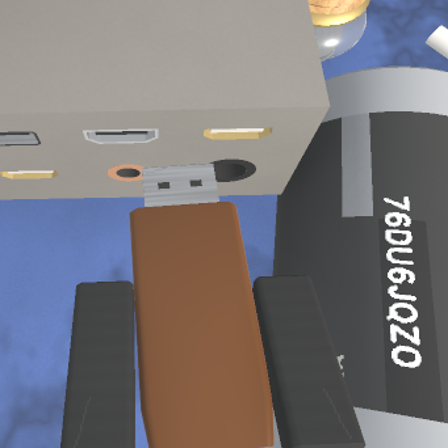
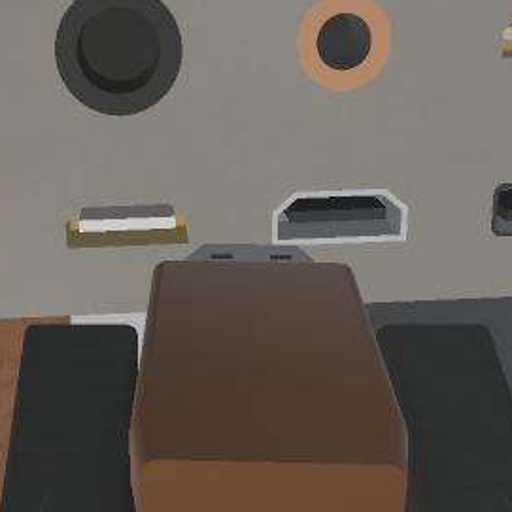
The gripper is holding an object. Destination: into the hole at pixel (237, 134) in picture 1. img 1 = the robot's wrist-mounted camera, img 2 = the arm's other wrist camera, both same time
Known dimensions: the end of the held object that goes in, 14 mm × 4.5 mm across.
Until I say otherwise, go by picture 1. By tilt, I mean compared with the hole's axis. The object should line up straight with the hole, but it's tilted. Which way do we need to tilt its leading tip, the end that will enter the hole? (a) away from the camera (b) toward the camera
b
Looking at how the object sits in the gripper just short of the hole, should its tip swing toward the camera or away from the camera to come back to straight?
Its tip should swing 4° toward the camera.
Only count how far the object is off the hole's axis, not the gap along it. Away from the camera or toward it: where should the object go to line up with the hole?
Away from it
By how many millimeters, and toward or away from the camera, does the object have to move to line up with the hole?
3.7 mm away from the camera.
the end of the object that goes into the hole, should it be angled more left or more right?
right
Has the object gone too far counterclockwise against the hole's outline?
No
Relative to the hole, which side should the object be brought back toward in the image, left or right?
Right
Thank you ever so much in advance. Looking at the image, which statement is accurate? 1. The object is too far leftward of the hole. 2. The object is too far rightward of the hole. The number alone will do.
1
